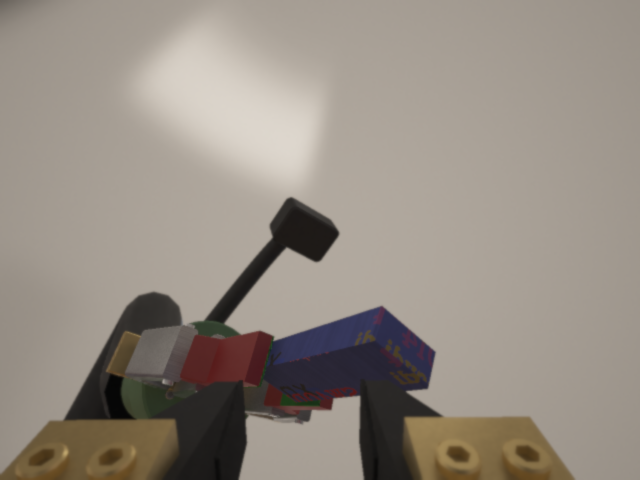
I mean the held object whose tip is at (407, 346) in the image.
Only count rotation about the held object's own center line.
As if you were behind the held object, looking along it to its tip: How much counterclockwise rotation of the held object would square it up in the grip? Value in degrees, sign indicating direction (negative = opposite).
-14

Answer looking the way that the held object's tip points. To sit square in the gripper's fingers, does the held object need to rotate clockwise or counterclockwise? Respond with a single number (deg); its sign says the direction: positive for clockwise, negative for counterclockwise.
+14
